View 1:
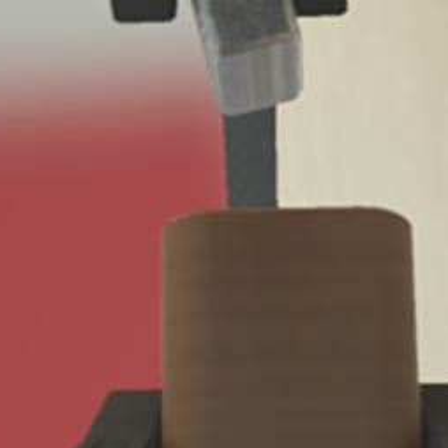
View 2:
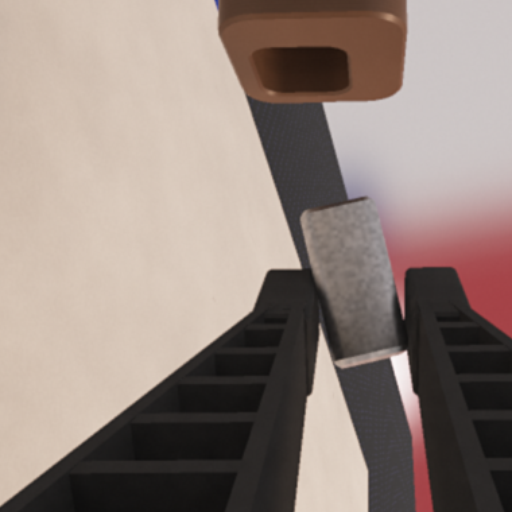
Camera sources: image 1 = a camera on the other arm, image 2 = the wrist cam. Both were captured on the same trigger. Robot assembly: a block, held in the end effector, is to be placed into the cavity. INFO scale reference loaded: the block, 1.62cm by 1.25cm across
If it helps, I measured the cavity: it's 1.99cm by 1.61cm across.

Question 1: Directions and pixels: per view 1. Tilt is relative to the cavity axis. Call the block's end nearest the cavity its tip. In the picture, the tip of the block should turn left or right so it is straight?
left
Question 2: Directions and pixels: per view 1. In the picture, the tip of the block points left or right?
right
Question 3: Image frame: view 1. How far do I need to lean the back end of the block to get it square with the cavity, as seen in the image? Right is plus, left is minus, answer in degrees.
13°
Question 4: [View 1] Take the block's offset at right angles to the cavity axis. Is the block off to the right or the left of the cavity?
It's off to the left.
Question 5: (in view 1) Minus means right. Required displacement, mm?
-6.1 mm
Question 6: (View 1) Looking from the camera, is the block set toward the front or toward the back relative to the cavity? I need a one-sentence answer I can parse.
It is set toward the front.
